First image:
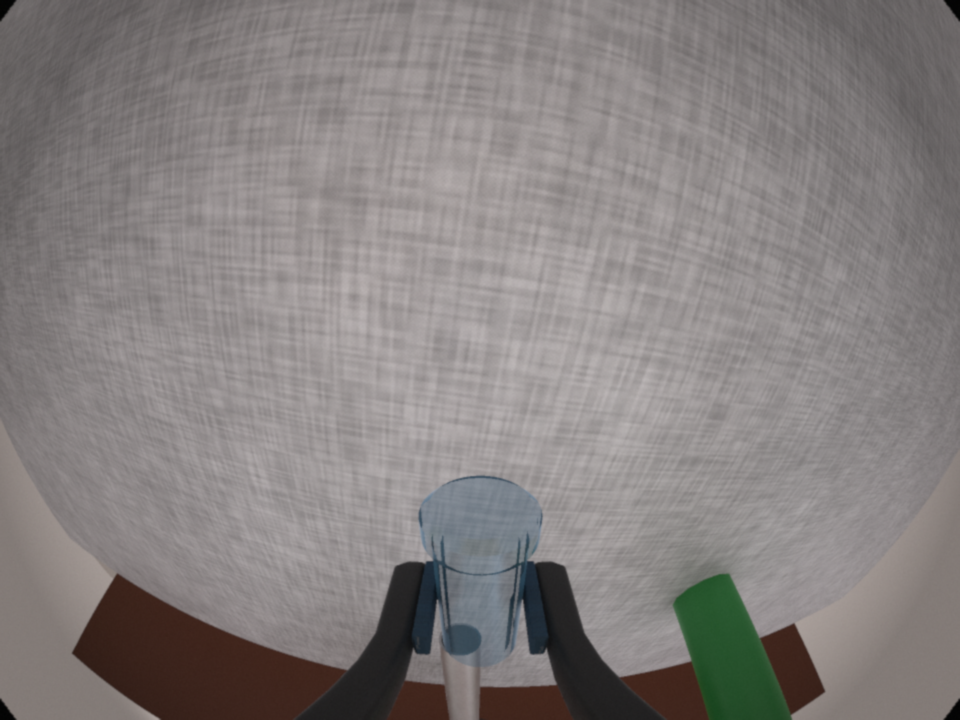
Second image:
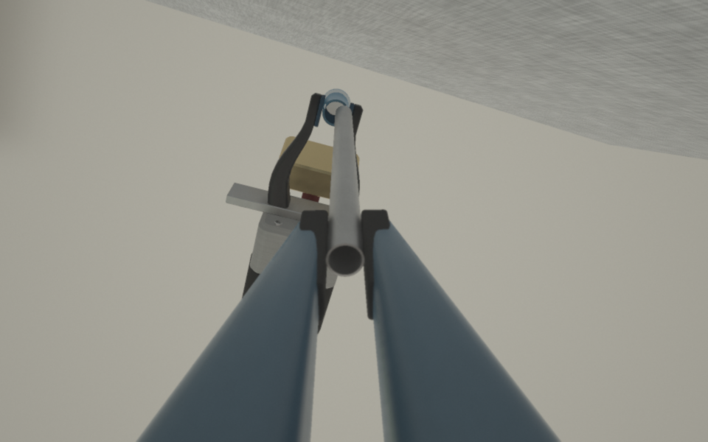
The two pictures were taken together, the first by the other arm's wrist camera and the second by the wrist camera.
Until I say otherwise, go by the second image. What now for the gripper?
Tilt the grasped tube's tail end 2 degrees toward the top of the picture, pivoting on its tip. Move the grasped tube 4 mm to the left. Then guide it straight in.
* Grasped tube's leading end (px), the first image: (460, 638)
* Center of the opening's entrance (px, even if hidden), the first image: (479, 637)
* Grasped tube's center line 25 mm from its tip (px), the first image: (462, 683)
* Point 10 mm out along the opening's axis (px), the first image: (479, 657)
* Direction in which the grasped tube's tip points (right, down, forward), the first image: [0.01, -0.97, -0.24]
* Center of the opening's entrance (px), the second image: (335, 113)
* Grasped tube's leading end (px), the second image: (343, 113)
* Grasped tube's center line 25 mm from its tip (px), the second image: (343, 124)
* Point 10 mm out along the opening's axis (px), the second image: (335, 116)
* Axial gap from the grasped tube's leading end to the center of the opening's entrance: 3 mm
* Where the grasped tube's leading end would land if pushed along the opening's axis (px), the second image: (343, 113)
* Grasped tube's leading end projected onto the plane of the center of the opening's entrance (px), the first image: (459, 632)
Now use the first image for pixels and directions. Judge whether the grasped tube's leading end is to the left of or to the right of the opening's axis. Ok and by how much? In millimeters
Left, 4 mm
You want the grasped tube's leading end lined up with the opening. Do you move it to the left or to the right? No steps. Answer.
Right
